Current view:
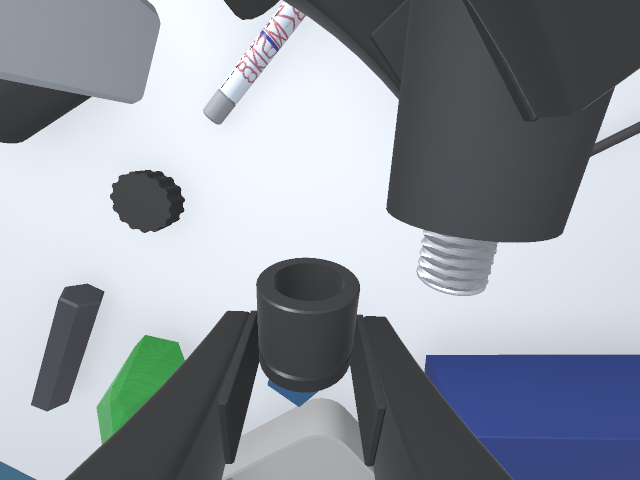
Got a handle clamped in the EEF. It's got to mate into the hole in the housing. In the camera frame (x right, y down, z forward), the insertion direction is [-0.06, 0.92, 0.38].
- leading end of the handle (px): (449, 279)
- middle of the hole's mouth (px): (308, 279)
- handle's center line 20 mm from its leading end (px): (467, 199)
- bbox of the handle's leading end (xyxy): [418, 265, 483, 296]
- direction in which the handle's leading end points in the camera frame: [0.00, 0.92, 0.38]
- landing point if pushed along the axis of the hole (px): (447, 285)
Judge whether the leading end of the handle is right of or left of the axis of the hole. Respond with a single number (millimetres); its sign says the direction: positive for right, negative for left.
33
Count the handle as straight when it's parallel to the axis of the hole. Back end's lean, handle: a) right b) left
b
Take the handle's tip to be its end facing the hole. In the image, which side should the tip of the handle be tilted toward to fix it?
Left
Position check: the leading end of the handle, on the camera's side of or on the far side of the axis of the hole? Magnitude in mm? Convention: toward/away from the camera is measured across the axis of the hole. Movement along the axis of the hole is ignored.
10 mm to the far side
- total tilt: 3°
